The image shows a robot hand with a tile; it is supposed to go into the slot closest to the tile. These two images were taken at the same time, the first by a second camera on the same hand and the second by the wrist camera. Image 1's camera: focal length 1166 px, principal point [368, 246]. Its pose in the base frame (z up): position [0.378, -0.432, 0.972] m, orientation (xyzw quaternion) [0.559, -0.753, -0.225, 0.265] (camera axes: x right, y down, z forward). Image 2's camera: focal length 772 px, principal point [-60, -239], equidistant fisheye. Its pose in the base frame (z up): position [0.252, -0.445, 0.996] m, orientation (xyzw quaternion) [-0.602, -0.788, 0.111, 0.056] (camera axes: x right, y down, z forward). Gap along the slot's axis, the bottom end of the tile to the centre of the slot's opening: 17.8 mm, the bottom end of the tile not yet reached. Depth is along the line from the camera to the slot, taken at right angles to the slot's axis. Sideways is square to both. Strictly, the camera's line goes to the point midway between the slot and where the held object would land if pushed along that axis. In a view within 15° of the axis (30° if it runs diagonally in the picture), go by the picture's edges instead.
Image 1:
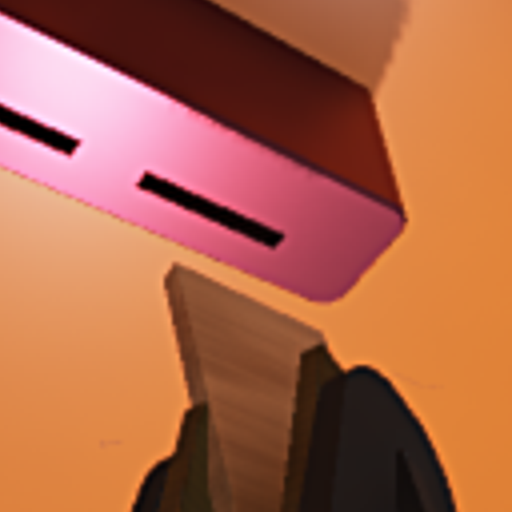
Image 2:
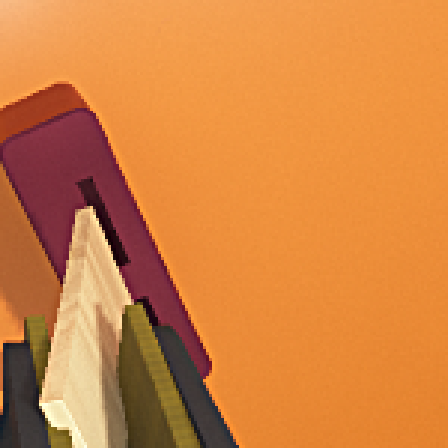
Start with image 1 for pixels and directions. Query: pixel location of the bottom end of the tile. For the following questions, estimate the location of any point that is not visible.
[245, 305]
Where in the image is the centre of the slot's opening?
[212, 211]
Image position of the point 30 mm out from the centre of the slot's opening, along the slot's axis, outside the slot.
[226, 393]
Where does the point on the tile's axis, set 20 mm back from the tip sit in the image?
[280, 414]
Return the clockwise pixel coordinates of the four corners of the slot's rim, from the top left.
[146, 169], [286, 234], [274, 249], [133, 186]
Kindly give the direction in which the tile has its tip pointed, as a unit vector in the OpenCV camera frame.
[-0.26, -0.47, 0.84]
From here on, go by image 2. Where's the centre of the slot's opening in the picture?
[104, 223]
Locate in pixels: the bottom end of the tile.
[105, 257]
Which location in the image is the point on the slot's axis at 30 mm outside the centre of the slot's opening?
[136, 290]
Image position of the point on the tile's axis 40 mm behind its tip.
[89, 413]
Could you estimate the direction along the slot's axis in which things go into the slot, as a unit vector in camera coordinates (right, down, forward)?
[0.04, 0.24, 0.97]
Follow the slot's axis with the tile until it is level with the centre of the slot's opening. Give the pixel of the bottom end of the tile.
[89, 220]
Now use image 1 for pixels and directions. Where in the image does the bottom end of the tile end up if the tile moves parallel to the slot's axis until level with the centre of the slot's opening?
[234, 205]
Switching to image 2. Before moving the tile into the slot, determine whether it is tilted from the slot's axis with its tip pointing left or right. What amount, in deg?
Right, 12 deg
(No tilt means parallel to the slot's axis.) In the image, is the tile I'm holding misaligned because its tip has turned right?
Yes
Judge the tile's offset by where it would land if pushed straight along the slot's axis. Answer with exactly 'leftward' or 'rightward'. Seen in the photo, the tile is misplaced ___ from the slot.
leftward
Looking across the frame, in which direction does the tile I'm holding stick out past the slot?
To the left.
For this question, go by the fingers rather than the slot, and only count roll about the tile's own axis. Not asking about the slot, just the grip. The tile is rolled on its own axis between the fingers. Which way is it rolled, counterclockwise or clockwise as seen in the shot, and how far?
Counterclockwise, 21°
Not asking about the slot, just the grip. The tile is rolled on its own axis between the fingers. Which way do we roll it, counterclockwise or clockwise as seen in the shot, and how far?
Clockwise, 21°
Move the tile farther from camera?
Yes
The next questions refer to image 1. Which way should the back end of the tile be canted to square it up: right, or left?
It should be canted left.
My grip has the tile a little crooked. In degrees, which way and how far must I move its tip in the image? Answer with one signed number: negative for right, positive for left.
-6°
